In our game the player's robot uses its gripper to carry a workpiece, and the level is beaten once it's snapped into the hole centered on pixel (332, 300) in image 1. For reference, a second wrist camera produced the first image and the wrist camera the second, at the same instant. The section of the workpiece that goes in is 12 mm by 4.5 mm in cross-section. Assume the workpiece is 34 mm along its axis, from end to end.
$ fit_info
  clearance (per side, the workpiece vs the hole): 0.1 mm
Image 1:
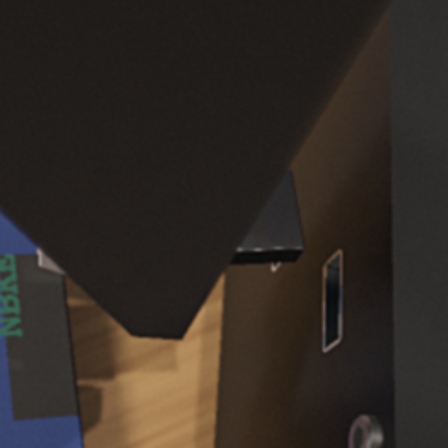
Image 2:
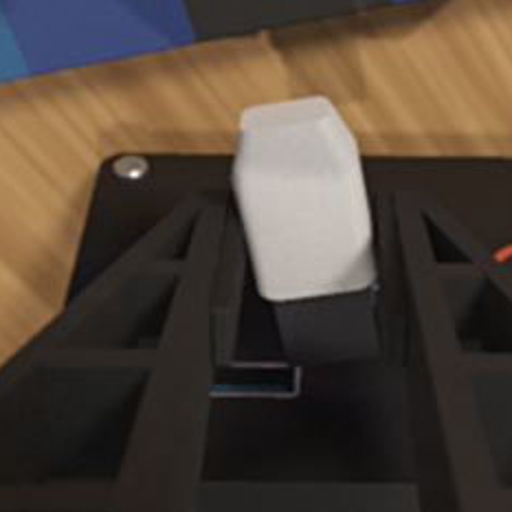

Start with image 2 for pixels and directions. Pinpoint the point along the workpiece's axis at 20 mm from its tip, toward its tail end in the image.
[307, 220]

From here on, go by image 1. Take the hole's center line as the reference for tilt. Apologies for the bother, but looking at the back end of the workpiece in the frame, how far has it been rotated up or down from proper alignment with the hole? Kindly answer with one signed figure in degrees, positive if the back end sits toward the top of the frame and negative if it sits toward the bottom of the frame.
-13°

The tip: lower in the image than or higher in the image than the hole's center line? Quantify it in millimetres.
10 mm higher

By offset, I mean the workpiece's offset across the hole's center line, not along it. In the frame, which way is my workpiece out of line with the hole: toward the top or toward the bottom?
top

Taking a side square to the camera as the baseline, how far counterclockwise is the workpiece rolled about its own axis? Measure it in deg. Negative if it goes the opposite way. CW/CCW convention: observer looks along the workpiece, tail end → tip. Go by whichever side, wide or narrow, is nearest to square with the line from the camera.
26

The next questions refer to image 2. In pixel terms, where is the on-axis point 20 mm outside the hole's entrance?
[245, 265]

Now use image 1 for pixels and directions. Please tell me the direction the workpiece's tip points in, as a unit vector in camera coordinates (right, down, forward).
[0.99, -0.05, 0.15]

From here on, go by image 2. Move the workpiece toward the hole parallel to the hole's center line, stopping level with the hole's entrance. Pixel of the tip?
[334, 384]

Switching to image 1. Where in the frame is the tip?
[294, 215]

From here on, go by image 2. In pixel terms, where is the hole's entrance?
[249, 379]

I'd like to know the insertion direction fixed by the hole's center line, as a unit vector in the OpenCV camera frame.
[0.00, 0.79, 0.61]

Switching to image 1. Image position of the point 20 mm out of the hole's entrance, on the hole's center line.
[187, 274]

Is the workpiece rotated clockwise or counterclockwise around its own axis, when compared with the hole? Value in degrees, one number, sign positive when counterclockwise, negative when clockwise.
0

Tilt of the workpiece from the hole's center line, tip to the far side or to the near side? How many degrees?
1° to the near side

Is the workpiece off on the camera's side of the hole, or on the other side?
the other side

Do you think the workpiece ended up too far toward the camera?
No

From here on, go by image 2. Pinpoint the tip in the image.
[335, 352]

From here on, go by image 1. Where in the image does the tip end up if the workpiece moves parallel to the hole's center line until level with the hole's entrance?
[335, 223]
